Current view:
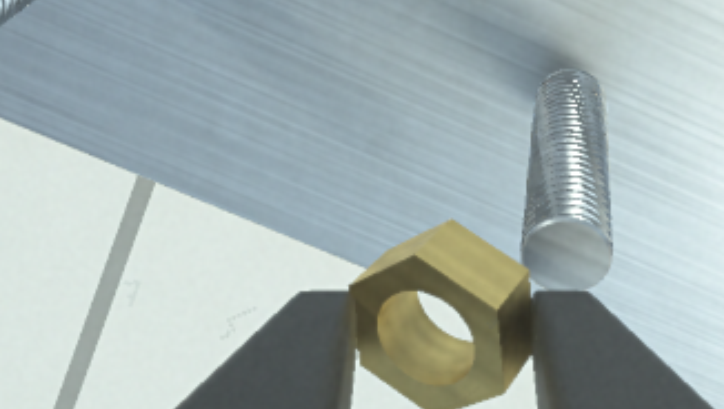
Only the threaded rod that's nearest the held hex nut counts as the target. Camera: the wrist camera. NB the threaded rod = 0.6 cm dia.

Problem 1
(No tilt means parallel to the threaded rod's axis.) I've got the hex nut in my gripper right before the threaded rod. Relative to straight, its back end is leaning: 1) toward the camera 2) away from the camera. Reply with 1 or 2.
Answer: 1

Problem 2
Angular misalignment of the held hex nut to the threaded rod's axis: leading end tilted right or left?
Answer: right

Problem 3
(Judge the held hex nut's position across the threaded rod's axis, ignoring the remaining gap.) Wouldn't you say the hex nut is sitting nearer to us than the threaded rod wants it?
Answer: No

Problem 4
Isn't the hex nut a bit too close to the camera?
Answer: No
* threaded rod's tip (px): (566, 257)
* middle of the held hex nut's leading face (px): (462, 297)
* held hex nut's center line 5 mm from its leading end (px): (425, 338)
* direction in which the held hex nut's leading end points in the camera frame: [0.44, -0.40, 0.80]
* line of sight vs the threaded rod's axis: 33.9°
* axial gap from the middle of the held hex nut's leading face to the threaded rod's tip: 2.8 mm
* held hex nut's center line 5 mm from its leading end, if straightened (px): (453, 348)
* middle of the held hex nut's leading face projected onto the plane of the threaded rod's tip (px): (466, 271)
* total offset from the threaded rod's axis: 6.5 mm
